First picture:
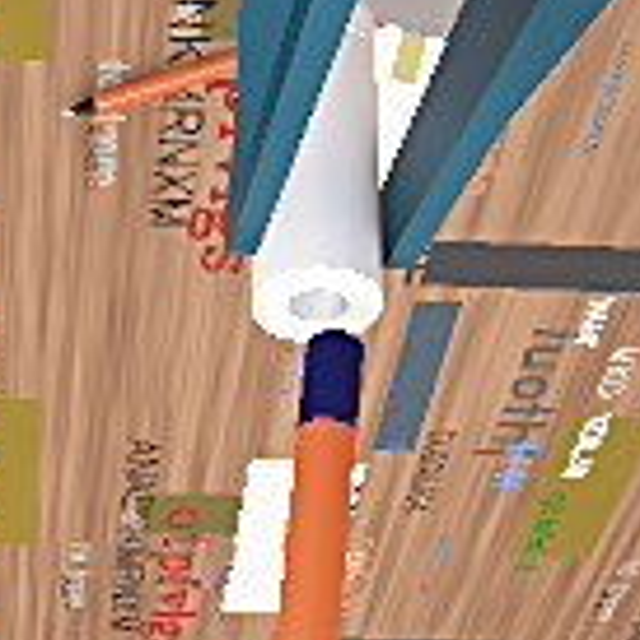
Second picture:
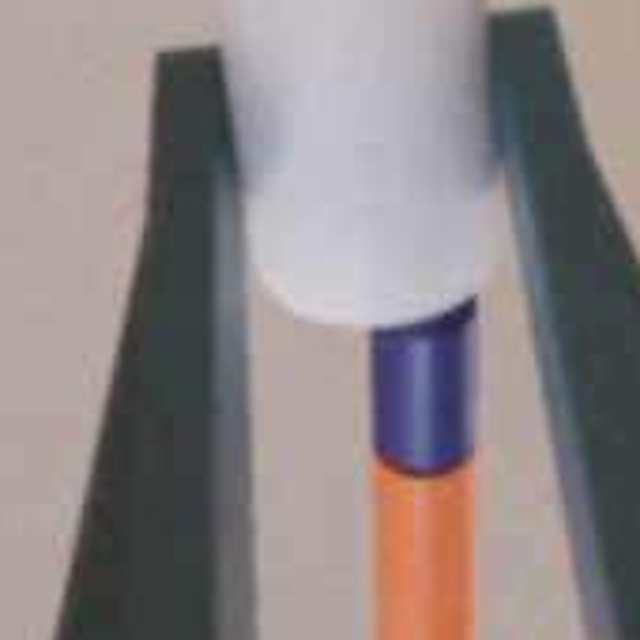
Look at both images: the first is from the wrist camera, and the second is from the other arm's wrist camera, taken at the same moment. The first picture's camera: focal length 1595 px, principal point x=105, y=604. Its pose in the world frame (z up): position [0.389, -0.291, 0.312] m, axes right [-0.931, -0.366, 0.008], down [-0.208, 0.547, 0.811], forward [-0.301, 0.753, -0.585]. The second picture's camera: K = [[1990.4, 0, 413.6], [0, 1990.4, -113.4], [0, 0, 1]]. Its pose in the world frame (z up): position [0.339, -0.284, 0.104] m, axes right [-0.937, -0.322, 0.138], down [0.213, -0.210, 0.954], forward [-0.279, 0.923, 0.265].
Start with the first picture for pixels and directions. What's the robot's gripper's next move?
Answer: Tilt the held pen's tail end 5 degrees to the right, pivoting on its leading end. Move the held pen 2.3 mm to the left and 0.9 mm nearer to the camera. Then slide it straight in.
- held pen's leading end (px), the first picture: x=335, y=340
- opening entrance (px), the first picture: x=317, y=305
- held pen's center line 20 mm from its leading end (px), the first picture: x=322, y=479
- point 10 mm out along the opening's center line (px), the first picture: x=317, y=372
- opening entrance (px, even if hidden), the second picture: x=380, y=241
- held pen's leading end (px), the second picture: x=423, y=291
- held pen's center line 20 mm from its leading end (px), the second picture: x=423, y=503
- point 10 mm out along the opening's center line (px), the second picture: x=394, y=358
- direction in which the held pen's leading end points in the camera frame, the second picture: [0.00, -0.87, -0.50]
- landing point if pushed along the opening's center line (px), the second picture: x=417, y=234
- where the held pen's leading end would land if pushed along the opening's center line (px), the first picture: x=335, y=309
